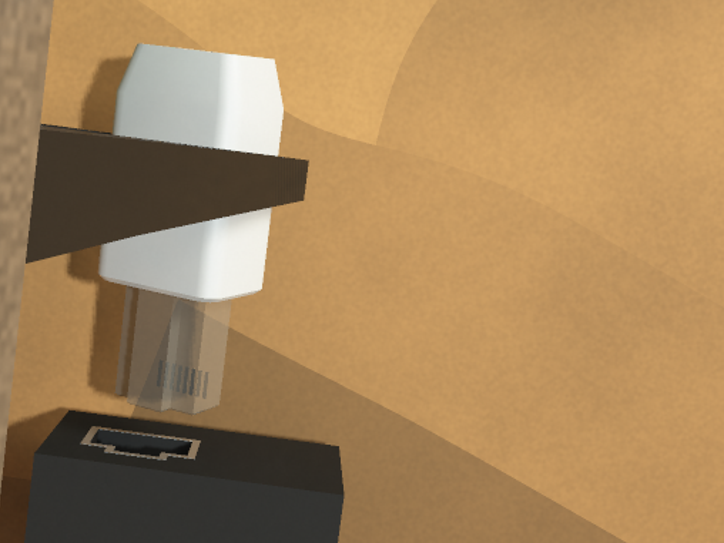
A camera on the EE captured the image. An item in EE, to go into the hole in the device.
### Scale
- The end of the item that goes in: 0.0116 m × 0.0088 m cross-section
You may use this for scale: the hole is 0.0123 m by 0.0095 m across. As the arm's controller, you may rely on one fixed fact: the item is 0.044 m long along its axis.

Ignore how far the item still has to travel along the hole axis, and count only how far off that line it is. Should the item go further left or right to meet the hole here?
left
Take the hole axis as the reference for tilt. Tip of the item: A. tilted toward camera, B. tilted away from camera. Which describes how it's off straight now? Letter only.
B
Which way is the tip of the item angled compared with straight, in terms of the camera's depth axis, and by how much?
Away from the camera, 3°
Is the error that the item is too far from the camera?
Yes
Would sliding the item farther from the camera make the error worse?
Yes
